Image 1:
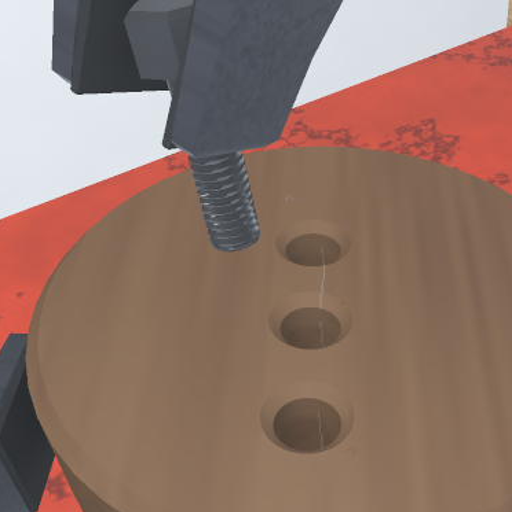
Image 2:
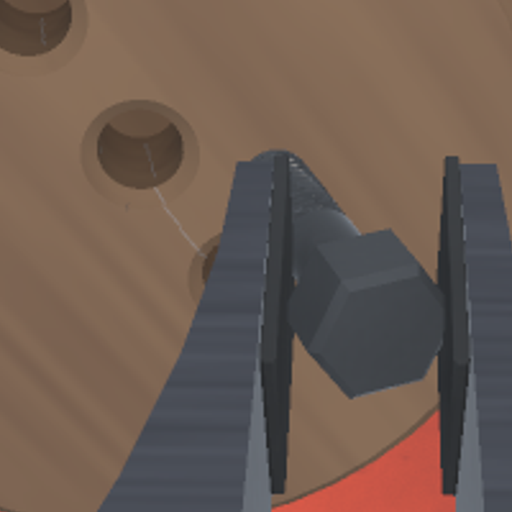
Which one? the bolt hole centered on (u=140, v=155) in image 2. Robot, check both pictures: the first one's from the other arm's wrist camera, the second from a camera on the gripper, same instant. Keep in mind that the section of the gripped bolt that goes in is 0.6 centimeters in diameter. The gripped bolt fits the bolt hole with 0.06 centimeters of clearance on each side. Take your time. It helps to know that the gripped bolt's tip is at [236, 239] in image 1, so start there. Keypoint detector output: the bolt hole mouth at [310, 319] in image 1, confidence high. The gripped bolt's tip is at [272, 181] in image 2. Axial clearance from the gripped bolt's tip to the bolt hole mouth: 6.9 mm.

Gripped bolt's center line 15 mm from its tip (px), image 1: [203, 109]
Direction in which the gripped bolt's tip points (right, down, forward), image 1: [0.13, 0.74, 0.66]
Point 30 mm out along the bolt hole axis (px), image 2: [144, 328]
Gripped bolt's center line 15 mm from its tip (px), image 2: [334, 265]
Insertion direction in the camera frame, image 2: [-0.16, -0.45, 0.88]
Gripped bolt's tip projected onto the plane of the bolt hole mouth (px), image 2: [265, 149]
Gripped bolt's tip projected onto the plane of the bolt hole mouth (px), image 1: [241, 285]

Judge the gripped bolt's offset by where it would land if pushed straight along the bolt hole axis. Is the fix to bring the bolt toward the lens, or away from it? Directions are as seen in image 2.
Toward the lens, 0.8 mm.

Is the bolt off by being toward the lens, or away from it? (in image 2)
Away from the lens, 0.8 mm.

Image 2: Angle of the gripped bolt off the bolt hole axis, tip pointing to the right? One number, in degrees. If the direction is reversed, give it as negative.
-12

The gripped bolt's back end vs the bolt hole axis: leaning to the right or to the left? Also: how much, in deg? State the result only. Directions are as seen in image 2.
12° right

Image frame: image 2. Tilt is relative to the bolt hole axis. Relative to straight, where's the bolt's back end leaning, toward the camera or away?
It's leaning away from the camera.
